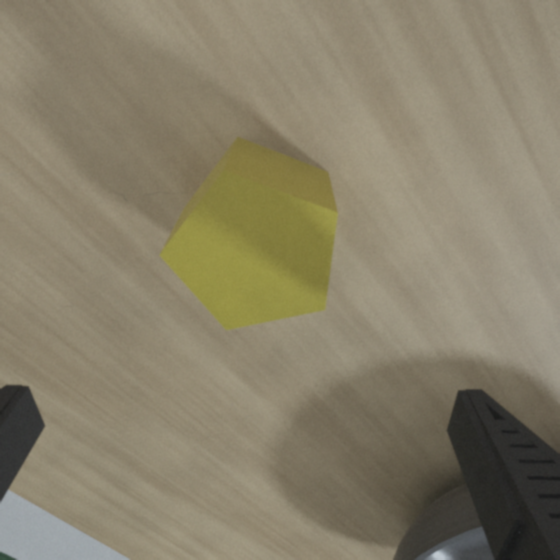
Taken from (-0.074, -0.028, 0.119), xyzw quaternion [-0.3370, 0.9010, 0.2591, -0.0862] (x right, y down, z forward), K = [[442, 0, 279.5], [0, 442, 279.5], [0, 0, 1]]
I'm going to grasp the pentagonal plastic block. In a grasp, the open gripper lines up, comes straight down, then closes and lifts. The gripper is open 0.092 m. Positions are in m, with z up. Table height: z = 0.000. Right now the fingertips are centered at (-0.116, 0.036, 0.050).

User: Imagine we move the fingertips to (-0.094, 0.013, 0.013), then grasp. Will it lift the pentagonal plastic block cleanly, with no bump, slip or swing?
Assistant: Yes

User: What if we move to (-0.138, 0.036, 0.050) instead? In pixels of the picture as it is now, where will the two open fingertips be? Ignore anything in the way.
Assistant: (123, 448) and (509, 452)

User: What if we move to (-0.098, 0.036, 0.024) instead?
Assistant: (18, 296) and (374, 298)

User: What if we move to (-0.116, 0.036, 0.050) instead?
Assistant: (38, 405) and (451, 410)
